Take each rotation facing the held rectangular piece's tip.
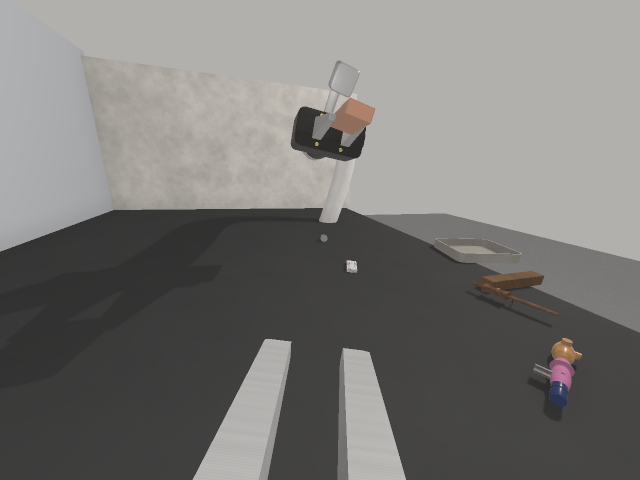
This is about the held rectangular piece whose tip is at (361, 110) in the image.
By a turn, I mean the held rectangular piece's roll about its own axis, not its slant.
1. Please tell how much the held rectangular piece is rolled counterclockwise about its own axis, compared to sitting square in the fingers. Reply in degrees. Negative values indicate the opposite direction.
-6
